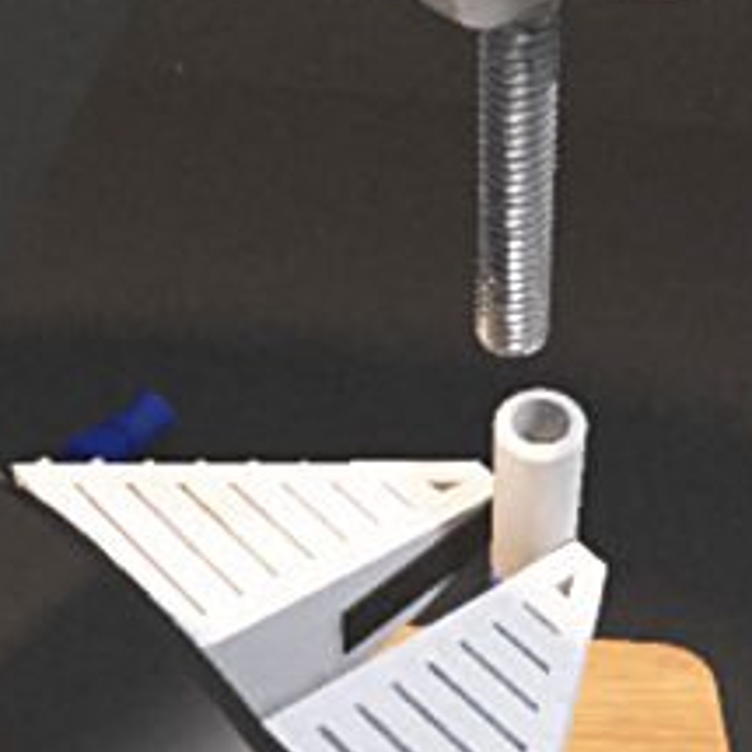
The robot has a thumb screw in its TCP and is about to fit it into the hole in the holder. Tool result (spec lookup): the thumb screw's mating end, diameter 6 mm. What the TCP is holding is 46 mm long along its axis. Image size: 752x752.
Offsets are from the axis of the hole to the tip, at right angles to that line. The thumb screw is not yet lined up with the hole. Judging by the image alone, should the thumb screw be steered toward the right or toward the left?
Toward the right
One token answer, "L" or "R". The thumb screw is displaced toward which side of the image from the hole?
L
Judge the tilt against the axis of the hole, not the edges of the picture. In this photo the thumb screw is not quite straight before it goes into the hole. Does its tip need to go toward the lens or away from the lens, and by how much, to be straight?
Away from the lens, 5°
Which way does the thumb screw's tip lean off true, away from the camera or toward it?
Toward
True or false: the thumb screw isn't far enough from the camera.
True
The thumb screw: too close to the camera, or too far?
Too close
